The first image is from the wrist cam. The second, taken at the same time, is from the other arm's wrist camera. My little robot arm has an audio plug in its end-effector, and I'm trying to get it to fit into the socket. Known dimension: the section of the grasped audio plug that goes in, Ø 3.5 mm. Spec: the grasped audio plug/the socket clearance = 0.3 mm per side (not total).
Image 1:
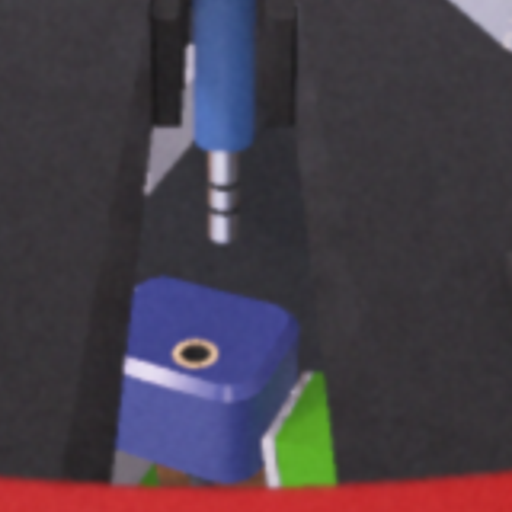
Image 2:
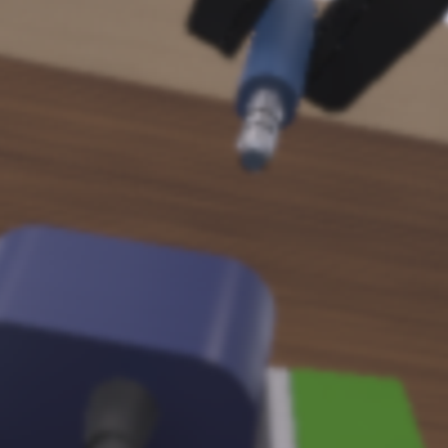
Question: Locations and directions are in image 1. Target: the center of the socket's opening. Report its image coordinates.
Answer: [195, 353]
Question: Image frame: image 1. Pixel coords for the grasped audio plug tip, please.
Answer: [224, 237]
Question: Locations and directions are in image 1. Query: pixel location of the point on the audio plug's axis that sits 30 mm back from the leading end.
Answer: [224, 10]
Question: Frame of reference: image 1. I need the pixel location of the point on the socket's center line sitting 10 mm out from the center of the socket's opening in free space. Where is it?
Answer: [194, 297]
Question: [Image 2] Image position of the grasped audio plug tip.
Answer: [253, 159]
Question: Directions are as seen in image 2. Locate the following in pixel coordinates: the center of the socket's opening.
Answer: [157, 298]
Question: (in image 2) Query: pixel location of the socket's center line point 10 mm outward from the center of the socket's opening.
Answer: [173, 245]
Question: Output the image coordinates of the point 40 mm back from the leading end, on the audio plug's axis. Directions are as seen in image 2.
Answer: [286, 17]
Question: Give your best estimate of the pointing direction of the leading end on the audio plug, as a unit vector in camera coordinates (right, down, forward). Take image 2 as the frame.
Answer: [-0.28, 0.37, -0.89]
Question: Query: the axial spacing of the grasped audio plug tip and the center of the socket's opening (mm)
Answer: 23.6 mm
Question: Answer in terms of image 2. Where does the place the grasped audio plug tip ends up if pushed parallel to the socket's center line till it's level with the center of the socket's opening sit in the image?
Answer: [226, 274]
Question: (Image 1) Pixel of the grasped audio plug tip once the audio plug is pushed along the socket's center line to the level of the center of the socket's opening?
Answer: [224, 380]
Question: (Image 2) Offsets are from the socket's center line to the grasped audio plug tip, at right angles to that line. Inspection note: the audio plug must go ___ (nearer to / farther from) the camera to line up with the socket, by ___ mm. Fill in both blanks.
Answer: Farther from, 4.3 mm
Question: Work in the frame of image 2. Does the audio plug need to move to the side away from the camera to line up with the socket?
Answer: Yes
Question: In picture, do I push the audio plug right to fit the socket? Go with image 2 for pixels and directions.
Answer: No
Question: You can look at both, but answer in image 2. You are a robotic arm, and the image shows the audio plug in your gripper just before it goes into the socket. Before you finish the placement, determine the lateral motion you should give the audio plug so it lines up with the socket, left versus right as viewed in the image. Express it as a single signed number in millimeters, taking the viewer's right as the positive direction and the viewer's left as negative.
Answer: -5.2 mm
